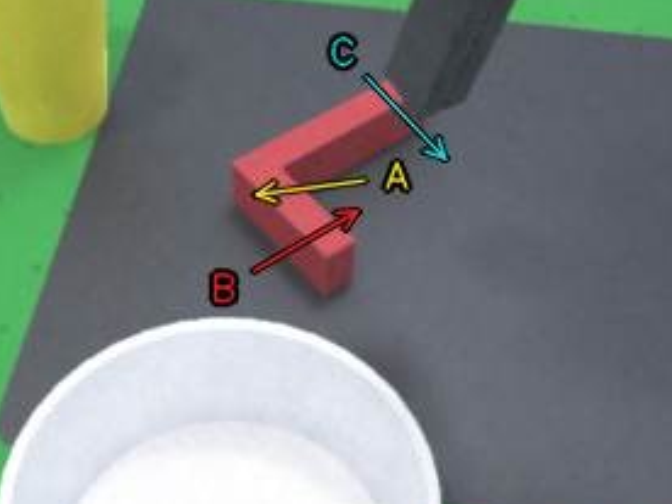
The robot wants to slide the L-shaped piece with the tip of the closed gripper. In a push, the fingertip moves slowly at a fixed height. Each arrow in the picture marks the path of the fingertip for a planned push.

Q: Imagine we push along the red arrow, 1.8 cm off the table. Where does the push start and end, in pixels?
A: From (253, 271) to (357, 211)

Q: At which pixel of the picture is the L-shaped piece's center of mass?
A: (322, 171)

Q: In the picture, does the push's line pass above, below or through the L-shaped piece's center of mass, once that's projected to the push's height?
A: Below it

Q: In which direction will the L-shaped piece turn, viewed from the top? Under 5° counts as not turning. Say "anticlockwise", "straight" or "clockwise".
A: anticlockwise
